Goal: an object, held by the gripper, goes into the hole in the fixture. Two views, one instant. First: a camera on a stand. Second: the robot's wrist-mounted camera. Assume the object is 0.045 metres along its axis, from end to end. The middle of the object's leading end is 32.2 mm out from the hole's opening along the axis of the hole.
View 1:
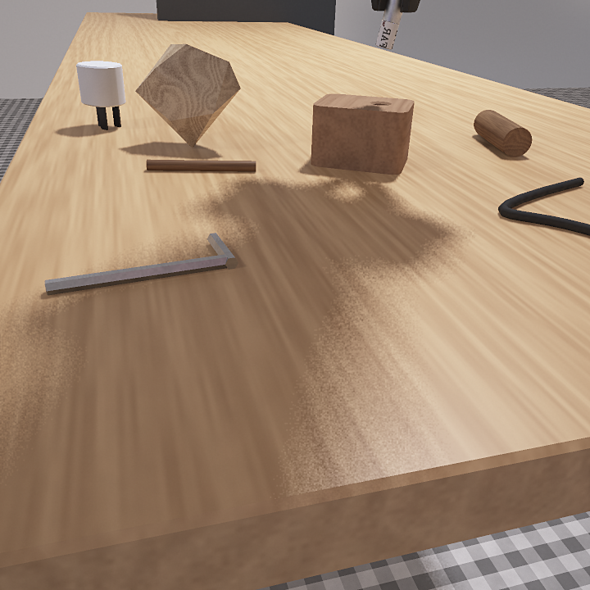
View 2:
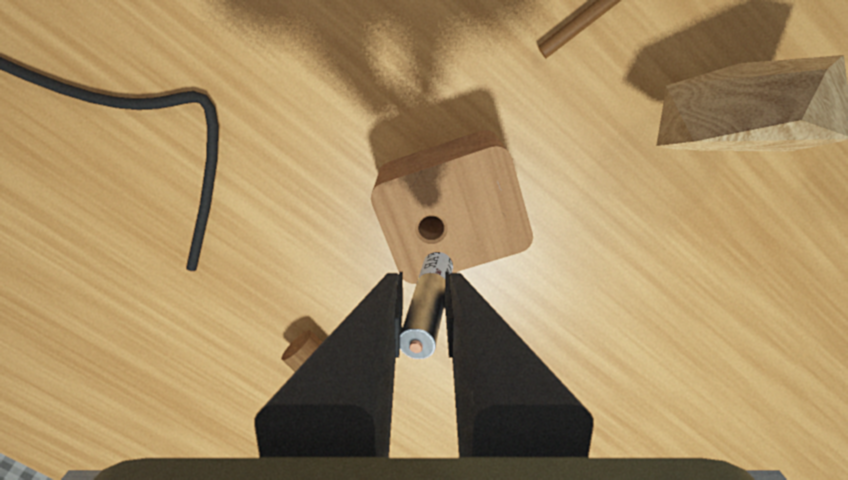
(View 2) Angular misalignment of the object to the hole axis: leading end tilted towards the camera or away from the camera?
towards
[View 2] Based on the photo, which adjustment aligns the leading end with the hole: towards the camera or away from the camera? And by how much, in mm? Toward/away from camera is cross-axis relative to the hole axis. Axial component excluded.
1.2 mm towards
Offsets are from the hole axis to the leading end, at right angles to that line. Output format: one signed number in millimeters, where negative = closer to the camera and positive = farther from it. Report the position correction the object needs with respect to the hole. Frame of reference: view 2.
-1.2
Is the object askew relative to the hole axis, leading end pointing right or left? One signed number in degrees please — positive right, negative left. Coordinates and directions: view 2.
10
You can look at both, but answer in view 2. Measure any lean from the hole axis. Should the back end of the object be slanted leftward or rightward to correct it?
It should be slanted rightward.
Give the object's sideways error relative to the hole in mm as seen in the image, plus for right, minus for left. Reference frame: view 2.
+2.0 mm
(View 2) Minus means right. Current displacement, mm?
-2.0 mm
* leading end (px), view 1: [383, 47]
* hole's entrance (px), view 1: [380, 103]
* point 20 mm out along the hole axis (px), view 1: [383, 69]
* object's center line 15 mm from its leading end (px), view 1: [391, 20]
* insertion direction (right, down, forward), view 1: [-0.03, 0.88, 0.48]
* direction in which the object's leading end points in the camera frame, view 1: [-0.21, 0.85, 0.48]
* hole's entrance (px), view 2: [431, 229]
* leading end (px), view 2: [438, 264]
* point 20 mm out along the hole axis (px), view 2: [432, 248]
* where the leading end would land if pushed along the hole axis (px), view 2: [436, 231]
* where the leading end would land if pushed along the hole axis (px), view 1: [378, 102]
